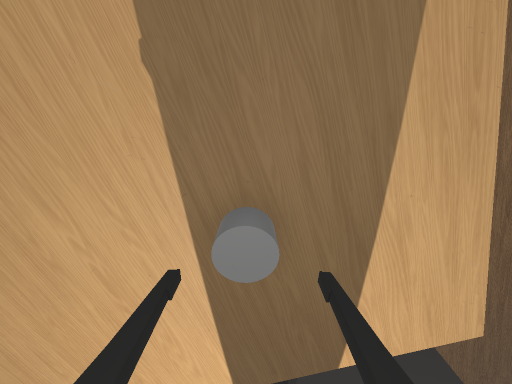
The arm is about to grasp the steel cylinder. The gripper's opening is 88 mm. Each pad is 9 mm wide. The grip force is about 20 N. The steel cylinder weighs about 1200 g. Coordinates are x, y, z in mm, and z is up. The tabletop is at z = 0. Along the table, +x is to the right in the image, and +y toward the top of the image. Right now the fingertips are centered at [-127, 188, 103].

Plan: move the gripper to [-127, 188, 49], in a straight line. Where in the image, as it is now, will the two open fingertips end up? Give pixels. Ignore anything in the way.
[202, 229] and [299, 231]

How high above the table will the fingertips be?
49 mm

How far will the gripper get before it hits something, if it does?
All the way

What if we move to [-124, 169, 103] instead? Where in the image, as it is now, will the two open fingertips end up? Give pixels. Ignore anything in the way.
[188, 297] and [319, 299]

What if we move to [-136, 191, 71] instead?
[183, 241] and [294, 243]

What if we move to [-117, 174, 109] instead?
[195, 299] and [333, 301]

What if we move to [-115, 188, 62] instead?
[212, 238] and [316, 240]

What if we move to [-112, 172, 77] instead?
[214, 265] and [323, 267]

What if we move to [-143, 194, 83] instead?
[167, 246] and [288, 249]

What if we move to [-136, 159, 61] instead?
[191, 265] and [289, 267]

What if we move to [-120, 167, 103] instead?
[195, 299] and [324, 301]
